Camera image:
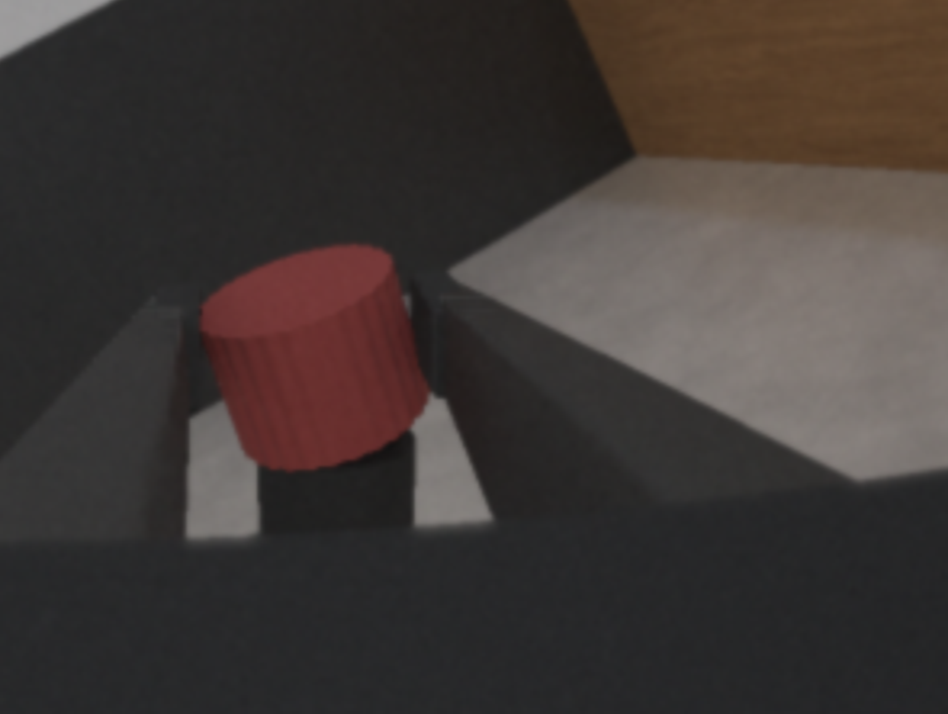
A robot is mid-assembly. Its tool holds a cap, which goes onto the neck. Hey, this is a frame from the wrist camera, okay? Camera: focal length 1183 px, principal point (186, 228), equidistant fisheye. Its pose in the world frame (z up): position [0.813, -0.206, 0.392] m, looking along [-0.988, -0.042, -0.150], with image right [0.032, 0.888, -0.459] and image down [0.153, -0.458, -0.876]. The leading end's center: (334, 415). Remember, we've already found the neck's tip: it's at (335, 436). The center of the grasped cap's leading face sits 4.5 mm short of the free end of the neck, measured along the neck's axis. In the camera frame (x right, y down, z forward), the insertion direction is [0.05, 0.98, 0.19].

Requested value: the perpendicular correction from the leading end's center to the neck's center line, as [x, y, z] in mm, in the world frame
[-2.9, 0.5, -0.1]
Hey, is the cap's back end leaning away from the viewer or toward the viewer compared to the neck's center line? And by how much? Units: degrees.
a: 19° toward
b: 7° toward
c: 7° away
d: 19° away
b
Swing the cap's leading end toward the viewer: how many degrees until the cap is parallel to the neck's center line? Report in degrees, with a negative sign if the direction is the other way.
+7
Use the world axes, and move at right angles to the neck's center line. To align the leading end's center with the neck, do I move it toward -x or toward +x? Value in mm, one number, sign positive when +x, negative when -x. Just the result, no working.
-3
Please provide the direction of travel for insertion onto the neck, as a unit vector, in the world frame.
[-0.04, -0.41, -0.91]
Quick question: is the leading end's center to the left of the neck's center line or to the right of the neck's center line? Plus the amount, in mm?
0 mm
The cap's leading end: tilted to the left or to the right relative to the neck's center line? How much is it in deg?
Right, 15°
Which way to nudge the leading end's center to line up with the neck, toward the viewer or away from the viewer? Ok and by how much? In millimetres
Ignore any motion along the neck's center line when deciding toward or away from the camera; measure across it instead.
Away, 3 mm
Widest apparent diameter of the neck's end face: 153 px
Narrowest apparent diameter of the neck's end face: 56 px
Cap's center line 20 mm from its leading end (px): (295, 294)
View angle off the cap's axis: 64°
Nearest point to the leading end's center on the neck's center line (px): (335, 408)
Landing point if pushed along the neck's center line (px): (335, 444)
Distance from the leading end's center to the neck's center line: 3 mm
